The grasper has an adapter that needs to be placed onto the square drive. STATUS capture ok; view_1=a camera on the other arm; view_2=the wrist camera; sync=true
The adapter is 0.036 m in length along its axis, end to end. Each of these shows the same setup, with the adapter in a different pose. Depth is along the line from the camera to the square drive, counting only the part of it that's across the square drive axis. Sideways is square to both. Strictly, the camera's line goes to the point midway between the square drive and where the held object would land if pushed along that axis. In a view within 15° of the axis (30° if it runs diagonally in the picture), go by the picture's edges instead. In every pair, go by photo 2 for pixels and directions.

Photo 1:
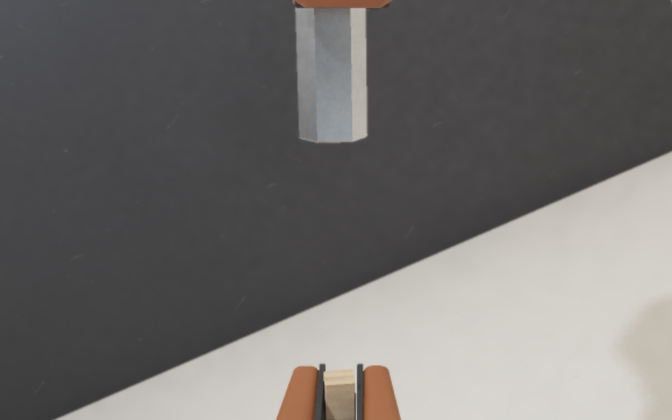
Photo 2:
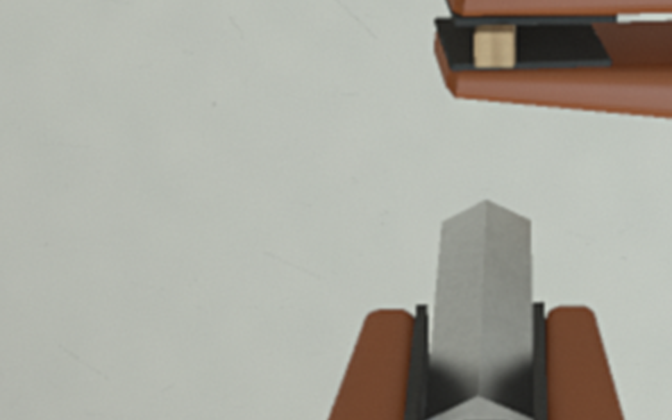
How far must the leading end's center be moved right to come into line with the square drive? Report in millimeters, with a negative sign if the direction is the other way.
0.0
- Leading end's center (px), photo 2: [486, 241]
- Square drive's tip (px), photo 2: [494, 50]
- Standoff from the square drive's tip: 51.2 mm

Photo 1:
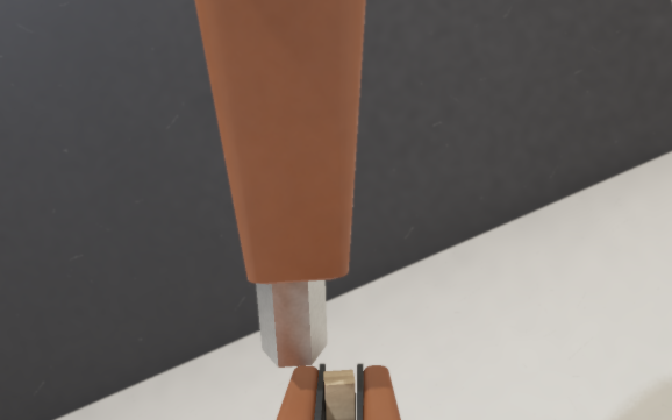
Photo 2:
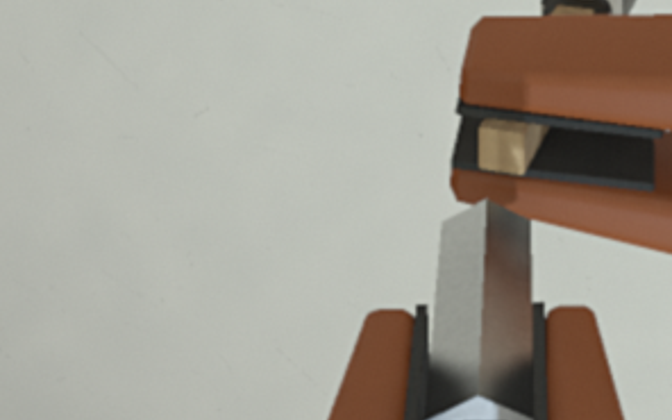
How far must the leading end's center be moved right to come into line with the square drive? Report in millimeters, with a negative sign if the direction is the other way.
-4.2
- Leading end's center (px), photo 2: [486, 241]
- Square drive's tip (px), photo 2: [501, 151]
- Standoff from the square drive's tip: 7.5 mm

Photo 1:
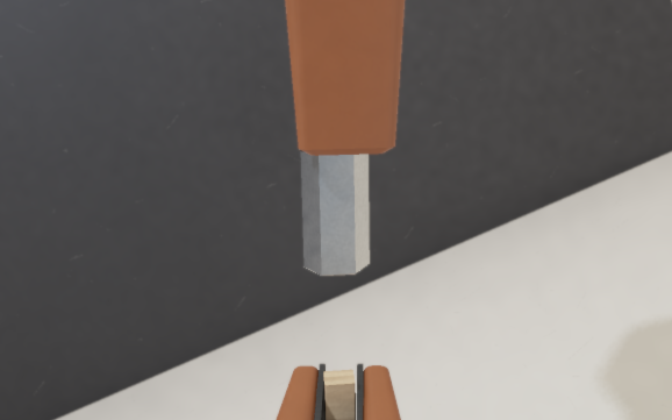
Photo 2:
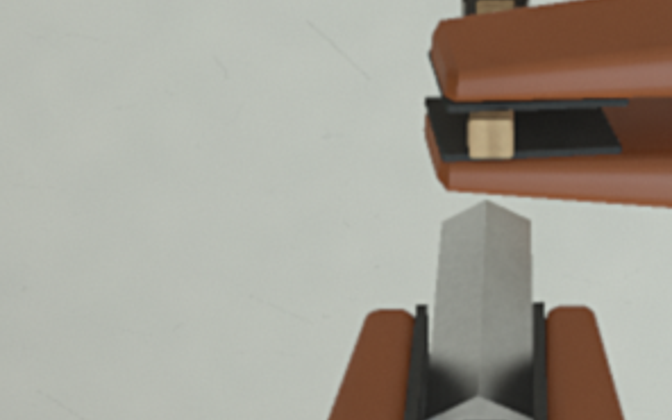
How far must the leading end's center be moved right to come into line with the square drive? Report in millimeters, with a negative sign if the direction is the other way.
0.0
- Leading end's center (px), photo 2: [486, 241]
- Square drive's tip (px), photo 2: [490, 139]
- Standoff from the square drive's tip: 24.6 mm

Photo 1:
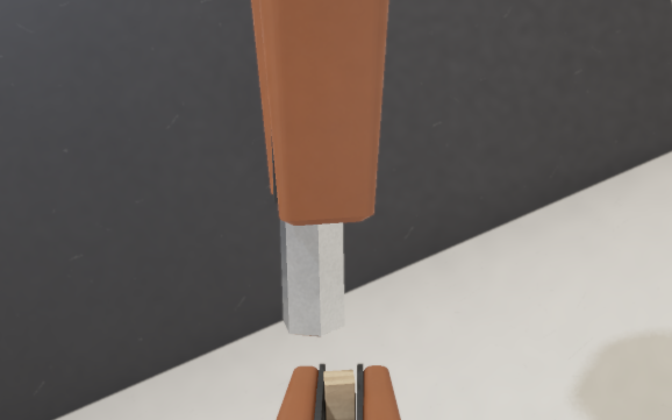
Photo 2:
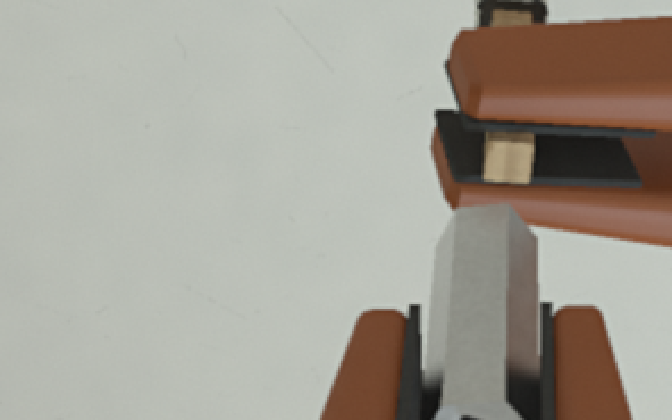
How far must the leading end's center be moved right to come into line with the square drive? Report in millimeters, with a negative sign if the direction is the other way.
2.6
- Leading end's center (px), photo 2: [486, 241]
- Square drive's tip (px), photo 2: [508, 162]
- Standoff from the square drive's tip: 11.2 mm
